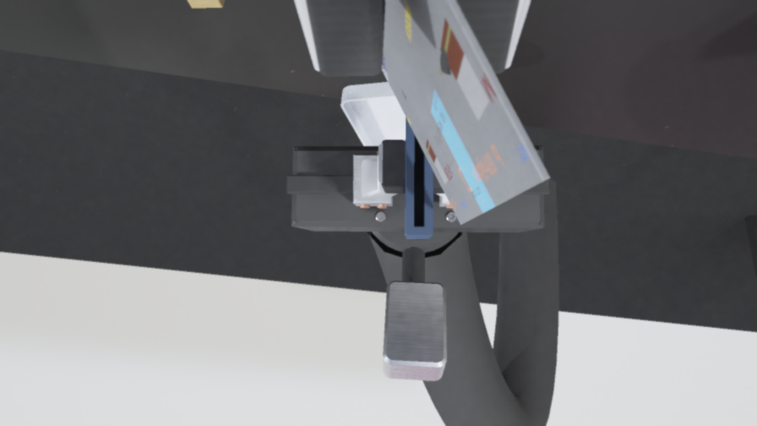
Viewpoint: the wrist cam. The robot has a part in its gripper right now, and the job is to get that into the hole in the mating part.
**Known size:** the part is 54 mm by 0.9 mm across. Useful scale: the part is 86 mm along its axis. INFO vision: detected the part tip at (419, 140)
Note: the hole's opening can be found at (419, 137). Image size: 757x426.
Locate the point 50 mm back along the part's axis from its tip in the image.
(424, 78)

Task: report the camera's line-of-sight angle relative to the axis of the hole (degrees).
13.4°

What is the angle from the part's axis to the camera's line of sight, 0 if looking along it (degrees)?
13.0°

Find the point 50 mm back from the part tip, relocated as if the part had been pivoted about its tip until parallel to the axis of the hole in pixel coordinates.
(424, 78)

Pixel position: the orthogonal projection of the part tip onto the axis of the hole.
(420, 126)

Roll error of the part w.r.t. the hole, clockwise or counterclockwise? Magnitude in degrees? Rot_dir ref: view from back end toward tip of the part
counterclockwise, 26.7°

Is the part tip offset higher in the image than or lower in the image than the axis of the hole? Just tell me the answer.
lower
